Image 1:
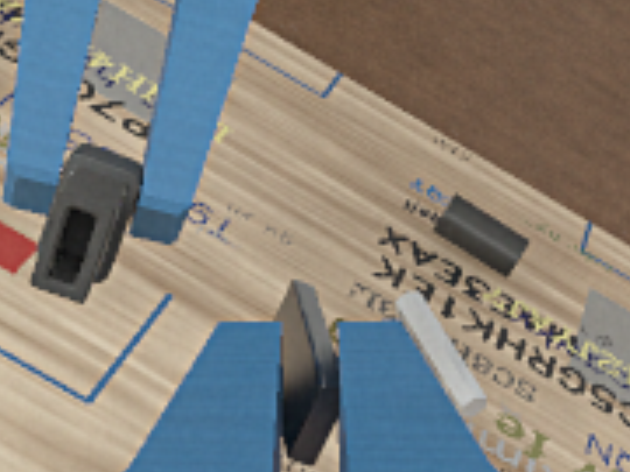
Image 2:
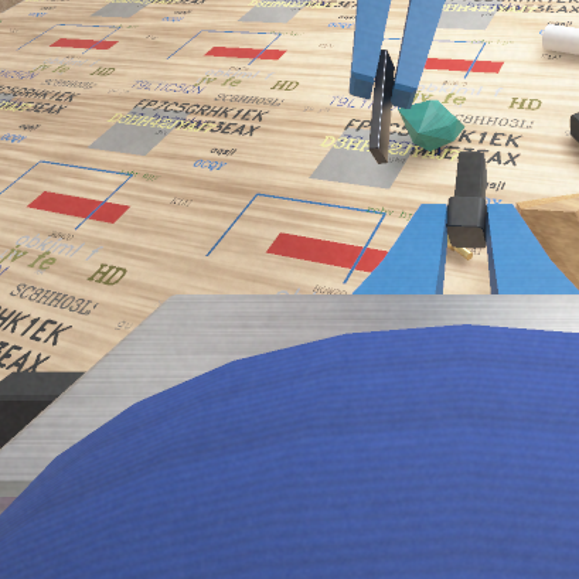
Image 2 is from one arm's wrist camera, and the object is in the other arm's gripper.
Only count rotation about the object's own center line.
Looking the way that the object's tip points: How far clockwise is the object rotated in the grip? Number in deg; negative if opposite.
26
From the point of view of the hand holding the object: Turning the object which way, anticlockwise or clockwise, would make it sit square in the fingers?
Anticlockwise
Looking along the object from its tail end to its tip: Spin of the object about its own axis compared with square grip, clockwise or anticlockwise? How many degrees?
26° clockwise
